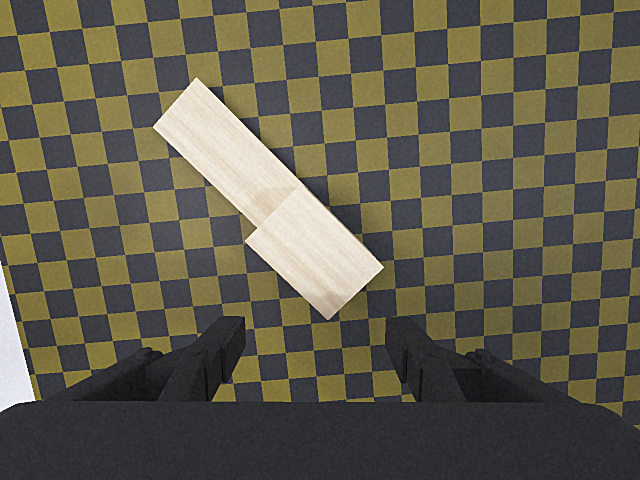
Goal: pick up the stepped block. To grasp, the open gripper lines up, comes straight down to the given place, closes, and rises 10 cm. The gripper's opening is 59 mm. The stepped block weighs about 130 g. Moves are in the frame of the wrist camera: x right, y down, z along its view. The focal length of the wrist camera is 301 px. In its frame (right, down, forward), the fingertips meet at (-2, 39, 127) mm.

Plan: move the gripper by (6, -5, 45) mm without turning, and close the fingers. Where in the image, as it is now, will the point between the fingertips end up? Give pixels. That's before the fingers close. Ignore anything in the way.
(327, 298)

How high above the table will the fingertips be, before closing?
50 mm

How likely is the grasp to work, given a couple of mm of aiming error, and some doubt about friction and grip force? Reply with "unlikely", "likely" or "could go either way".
unlikely
